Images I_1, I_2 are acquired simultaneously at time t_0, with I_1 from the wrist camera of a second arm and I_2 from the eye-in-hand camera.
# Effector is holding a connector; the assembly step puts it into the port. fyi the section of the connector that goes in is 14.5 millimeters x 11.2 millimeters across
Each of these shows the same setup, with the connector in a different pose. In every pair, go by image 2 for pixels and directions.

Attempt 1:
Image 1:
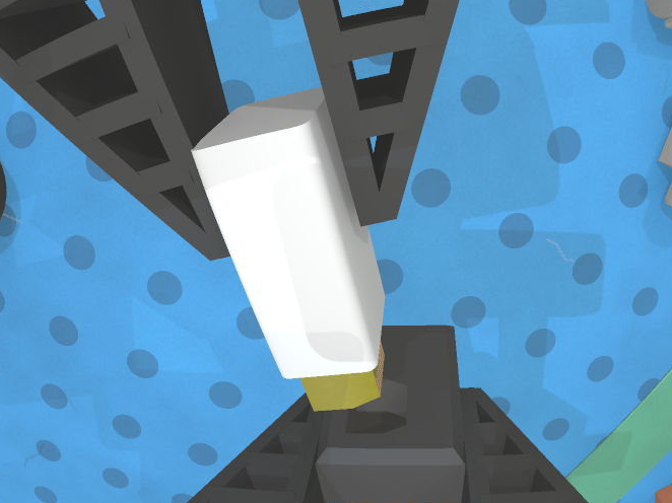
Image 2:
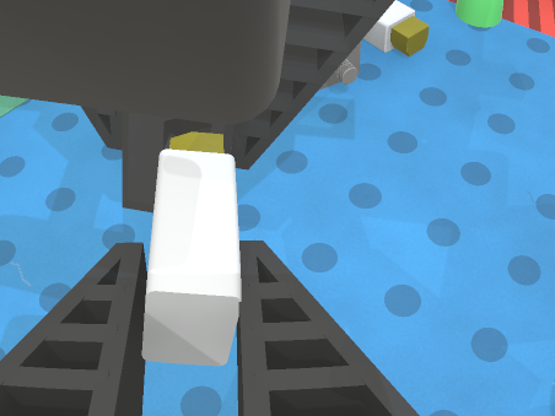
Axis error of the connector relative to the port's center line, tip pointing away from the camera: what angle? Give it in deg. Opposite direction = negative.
2

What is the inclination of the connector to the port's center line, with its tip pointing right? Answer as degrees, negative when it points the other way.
-8

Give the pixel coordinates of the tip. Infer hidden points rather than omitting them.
(194, 158)

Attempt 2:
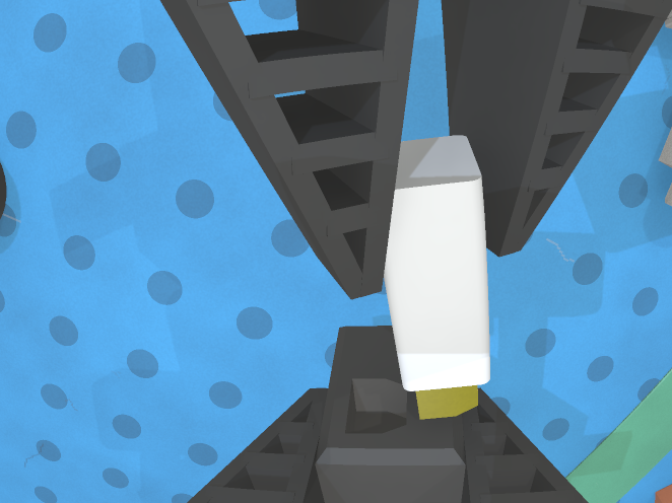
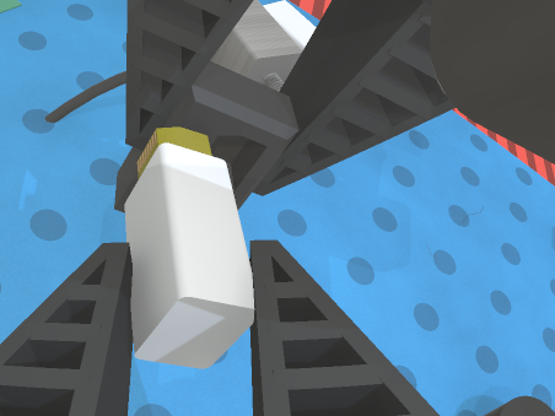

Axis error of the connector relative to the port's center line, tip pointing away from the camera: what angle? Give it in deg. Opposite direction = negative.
-3

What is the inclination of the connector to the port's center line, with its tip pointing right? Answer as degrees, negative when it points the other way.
-5

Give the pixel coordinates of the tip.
(169, 151)

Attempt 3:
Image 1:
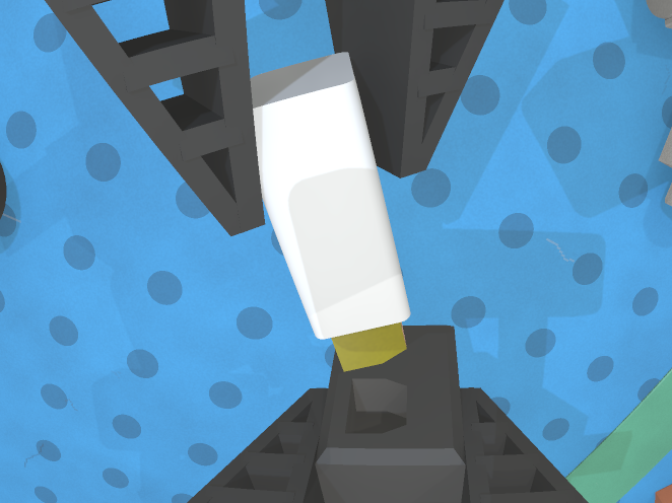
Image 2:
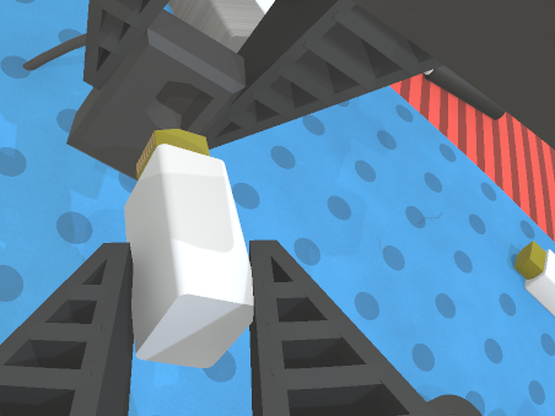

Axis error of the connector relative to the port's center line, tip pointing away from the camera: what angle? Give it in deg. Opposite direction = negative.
0

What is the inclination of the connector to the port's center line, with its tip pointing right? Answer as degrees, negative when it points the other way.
-10

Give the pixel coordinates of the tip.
(168, 154)

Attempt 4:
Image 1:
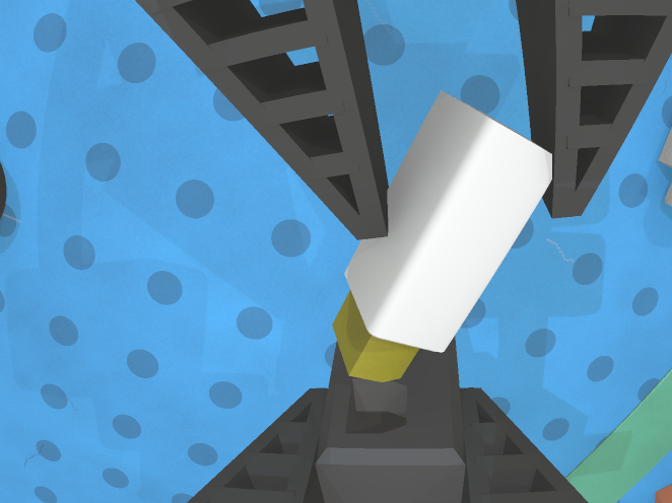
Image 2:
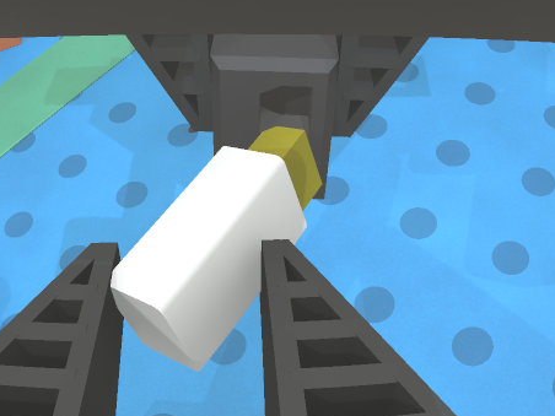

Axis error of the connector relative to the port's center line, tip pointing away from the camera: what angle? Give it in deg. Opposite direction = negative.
-9

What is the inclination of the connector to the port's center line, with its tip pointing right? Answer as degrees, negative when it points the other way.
29

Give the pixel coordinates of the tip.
(291, 153)

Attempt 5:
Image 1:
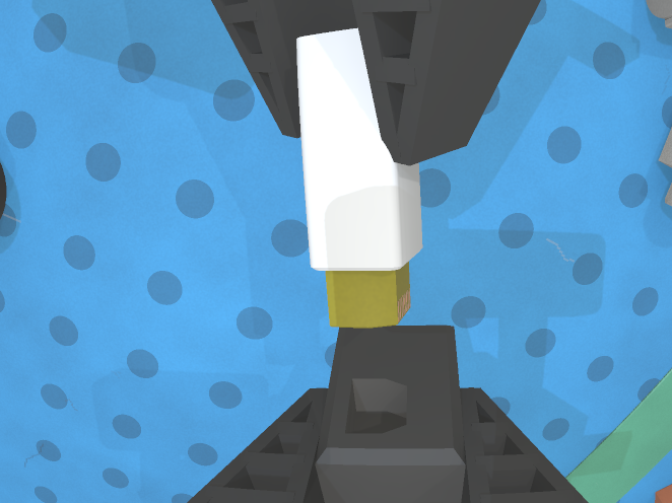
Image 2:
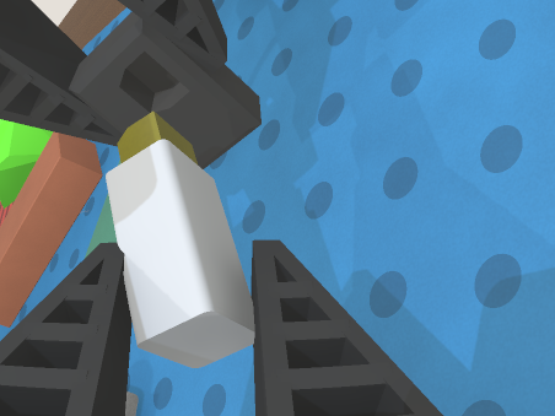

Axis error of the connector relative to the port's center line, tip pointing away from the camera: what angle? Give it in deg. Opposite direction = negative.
-11

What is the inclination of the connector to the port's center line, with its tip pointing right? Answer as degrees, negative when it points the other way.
-18

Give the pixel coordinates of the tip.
(151, 140)
